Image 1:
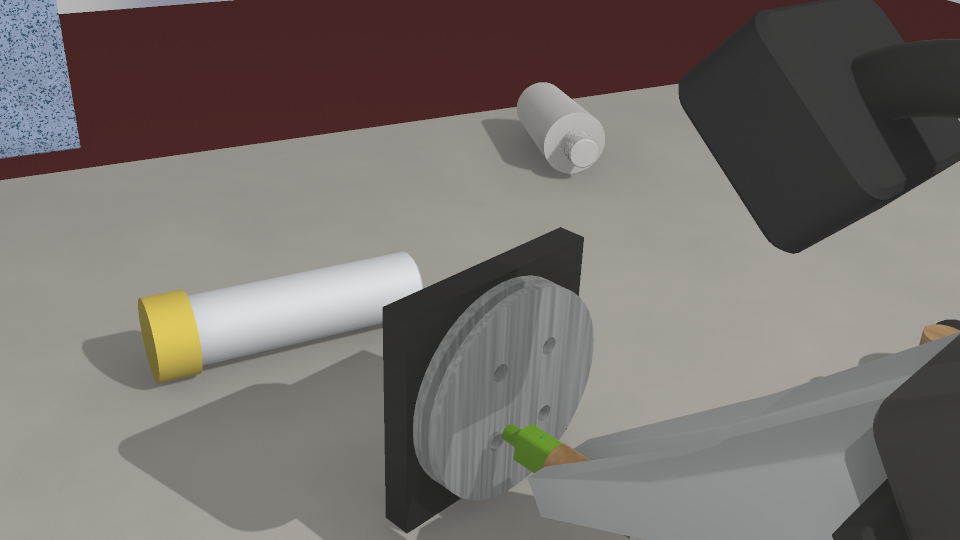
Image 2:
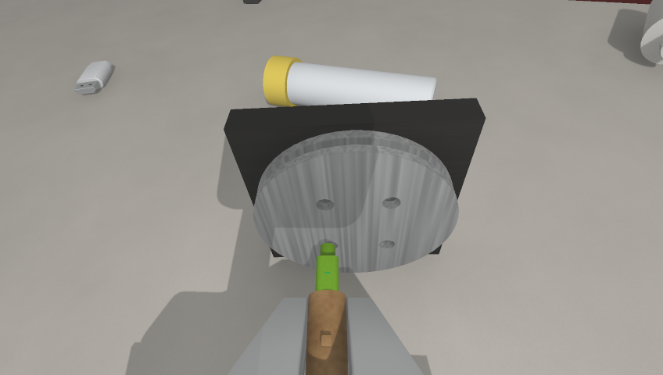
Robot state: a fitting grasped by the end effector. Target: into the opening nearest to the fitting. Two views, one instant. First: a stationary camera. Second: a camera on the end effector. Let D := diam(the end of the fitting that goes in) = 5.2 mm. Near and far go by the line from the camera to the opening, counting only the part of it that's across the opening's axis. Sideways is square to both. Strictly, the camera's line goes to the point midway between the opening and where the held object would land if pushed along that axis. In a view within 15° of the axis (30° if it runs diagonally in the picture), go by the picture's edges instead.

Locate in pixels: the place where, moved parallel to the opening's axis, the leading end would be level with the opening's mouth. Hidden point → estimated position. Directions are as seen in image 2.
[327, 236]
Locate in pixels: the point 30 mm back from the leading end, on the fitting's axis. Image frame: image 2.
[326, 339]
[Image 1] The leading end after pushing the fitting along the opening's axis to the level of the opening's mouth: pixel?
[497, 425]
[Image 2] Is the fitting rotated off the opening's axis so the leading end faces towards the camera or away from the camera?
Towards
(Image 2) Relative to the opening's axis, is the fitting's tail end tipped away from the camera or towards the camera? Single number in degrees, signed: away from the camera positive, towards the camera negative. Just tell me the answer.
3
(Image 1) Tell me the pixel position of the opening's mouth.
[497, 442]
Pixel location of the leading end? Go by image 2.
[327, 246]
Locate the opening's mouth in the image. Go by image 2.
[330, 245]
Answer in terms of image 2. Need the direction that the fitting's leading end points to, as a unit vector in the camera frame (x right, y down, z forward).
[0.00, -0.79, 0.62]
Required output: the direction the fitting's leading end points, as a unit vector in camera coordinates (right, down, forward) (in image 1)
[-0.72, -0.39, 0.57]
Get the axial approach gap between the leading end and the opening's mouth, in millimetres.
4.1 mm
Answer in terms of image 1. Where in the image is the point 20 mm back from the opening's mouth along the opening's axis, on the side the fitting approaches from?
[549, 475]
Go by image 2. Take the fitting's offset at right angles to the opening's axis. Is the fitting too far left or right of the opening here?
left
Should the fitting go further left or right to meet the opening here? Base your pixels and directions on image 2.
right
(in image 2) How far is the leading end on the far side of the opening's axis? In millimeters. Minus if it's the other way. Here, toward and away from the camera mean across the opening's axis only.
-6.4
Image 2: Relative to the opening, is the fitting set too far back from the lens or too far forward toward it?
Too far forward toward the lens, 6.4 mm.
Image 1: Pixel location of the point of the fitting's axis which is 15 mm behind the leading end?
[547, 458]
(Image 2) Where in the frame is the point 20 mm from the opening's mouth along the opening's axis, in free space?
[329, 299]
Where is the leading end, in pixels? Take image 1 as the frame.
[507, 431]
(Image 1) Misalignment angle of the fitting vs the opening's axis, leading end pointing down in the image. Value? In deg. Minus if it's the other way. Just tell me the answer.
-2
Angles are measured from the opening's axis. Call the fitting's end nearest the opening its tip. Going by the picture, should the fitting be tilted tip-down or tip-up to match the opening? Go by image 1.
tip-down
